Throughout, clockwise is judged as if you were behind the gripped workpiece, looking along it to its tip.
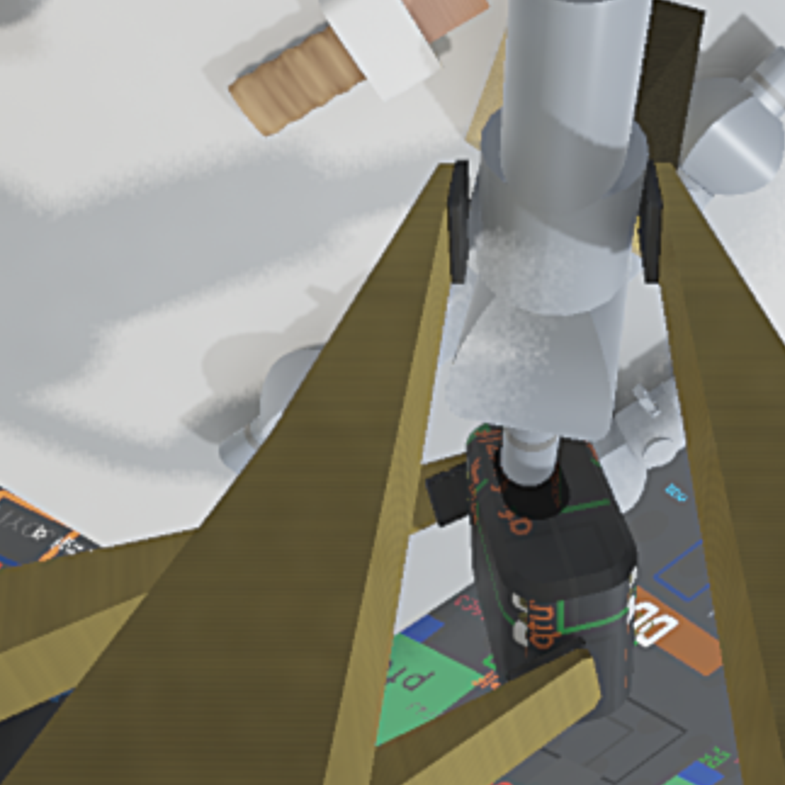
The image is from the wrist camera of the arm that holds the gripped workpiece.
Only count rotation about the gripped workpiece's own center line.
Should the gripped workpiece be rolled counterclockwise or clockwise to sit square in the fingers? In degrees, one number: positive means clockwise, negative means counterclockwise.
-9
